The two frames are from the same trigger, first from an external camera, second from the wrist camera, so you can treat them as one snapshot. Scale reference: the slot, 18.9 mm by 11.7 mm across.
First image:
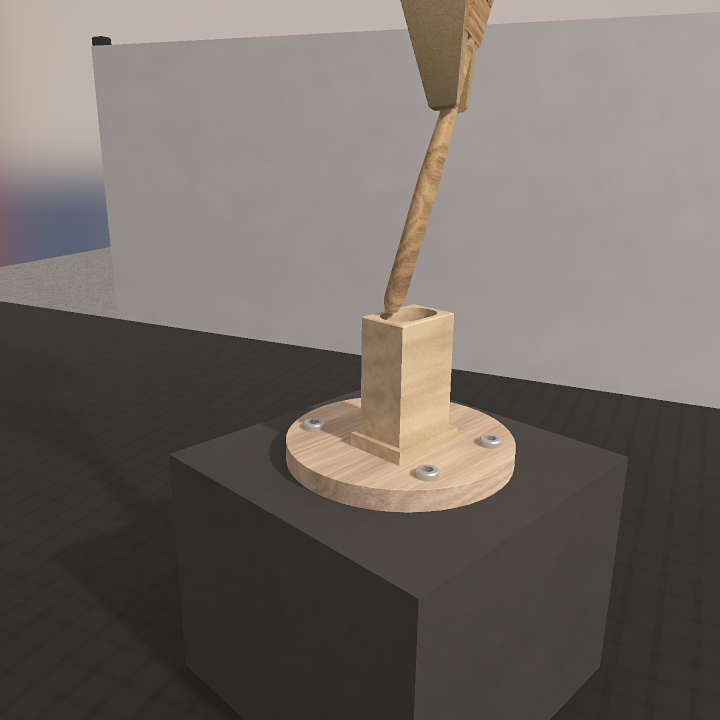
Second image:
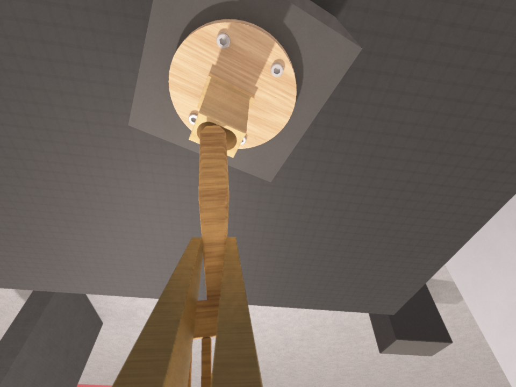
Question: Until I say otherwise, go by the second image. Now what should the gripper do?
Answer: Tilt the gripped handle's back end 11° to the left and 10° nearer to the camera, pivoting on its leading end. Twist it 25° clockwise, as seen from its back end. Shift the gripped handle 3 mm to the right and 4 mm further from the camera. Then push it straight in.
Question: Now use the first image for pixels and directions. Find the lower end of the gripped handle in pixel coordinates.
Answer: x=391, y=311
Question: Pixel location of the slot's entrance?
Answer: x=408, y=314
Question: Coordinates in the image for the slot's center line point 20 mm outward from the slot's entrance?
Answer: x=410, y=244
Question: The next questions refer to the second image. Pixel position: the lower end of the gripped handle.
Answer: x=212, y=127
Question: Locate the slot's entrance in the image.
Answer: x=217, y=136
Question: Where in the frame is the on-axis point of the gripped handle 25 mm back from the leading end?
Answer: x=213, y=170
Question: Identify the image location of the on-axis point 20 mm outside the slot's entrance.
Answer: x=210, y=162
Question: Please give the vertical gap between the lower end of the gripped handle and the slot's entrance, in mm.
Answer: 1 mm
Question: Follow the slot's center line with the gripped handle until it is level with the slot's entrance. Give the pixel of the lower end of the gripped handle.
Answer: x=213, y=127
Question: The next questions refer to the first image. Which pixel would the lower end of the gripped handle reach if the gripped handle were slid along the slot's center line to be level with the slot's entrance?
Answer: x=391, y=314
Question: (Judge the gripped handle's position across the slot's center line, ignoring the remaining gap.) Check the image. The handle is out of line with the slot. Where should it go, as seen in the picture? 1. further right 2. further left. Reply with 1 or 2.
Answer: 1
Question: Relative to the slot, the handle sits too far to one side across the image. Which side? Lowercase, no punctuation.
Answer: left
